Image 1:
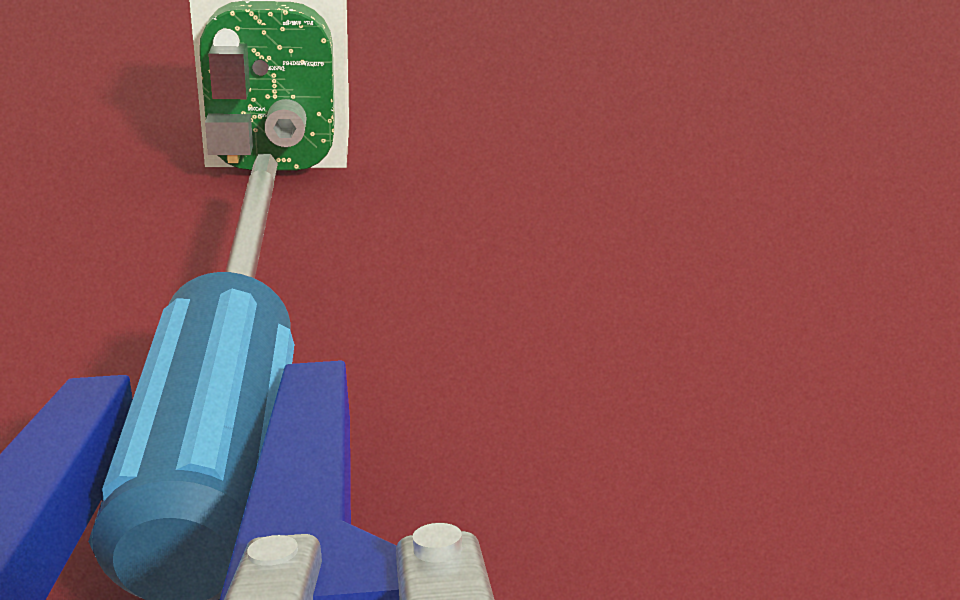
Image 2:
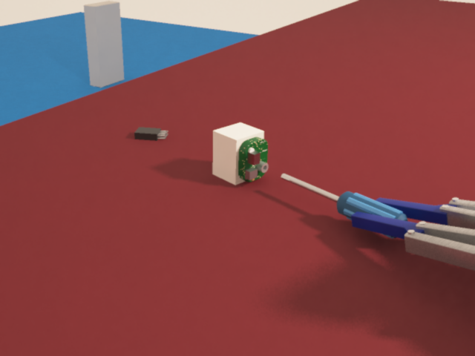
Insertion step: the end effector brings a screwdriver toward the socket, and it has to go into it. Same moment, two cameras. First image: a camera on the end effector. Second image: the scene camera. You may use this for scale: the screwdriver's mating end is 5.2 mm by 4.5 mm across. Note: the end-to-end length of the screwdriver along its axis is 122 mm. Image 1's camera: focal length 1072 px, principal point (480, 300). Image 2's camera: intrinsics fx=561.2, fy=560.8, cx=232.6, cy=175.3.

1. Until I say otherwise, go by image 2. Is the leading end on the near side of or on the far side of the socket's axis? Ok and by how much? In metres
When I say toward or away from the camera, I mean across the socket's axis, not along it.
0.0025 m to the near side
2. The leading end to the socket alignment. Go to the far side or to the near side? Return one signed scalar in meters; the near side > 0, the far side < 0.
-0.0025
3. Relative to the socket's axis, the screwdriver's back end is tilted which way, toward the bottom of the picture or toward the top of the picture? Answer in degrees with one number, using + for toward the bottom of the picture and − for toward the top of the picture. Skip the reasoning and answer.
0
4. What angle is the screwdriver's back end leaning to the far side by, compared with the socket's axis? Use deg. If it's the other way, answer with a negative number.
0
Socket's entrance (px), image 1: (284, 128)
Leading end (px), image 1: (265, 163)
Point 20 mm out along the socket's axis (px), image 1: (278, 160)
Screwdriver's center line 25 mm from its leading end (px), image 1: (254, 212)
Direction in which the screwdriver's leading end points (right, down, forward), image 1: [-0.08, -0.50, 0.86]
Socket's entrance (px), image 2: (265, 168)
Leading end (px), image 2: (282, 175)
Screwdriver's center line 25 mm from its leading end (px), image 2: (304, 185)
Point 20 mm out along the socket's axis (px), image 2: (280, 174)
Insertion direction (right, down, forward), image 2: [-0.69, -0.32, 0.65]
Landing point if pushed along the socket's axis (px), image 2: (263, 167)
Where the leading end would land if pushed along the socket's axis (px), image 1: (274, 124)
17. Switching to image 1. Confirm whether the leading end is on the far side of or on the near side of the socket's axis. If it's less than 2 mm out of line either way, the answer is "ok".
ok
